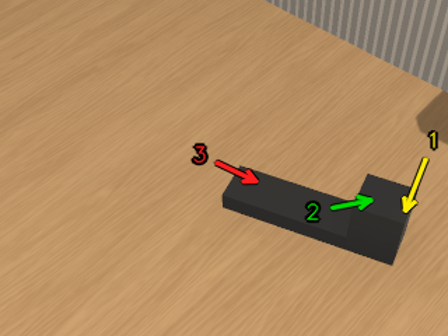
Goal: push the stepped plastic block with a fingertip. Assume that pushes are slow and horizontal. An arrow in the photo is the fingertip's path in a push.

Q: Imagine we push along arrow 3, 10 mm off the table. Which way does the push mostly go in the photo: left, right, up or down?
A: right

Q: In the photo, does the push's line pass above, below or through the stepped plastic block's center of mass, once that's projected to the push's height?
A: Through it

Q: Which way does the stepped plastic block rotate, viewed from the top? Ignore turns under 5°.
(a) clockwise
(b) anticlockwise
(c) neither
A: c
